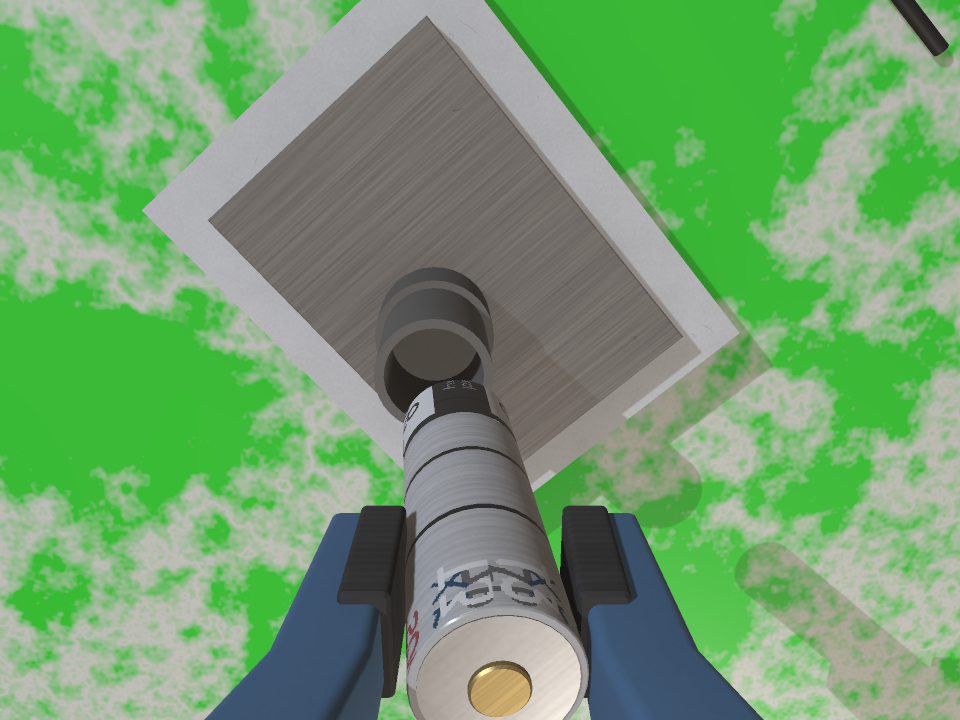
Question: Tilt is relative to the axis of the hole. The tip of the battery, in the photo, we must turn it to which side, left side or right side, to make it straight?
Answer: right

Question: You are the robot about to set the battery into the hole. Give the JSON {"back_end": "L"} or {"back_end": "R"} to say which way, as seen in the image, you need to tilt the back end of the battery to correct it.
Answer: {"back_end": "L"}

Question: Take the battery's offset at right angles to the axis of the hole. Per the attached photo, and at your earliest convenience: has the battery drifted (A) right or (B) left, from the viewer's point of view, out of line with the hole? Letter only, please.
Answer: A
